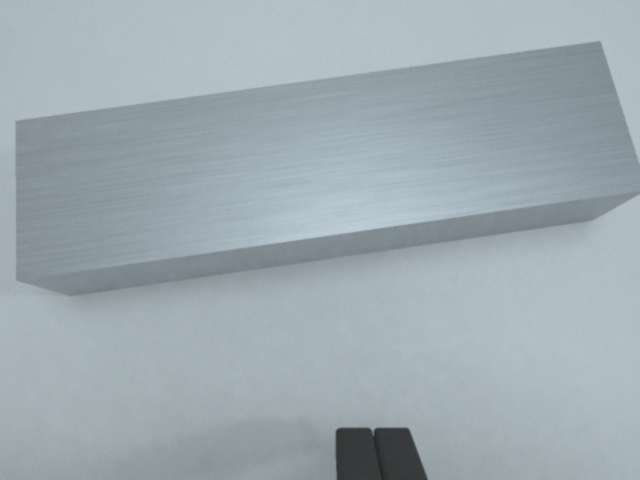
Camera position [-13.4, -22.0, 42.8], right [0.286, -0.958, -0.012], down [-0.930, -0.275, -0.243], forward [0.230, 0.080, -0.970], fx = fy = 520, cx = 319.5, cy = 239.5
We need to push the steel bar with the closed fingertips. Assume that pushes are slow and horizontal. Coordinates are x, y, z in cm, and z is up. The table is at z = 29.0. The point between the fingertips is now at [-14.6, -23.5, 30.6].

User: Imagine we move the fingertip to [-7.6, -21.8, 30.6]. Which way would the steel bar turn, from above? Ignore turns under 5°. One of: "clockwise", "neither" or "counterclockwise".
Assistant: counterclockwise

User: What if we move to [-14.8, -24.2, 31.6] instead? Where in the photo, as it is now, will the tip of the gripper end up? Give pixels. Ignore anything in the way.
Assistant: [411, 469]
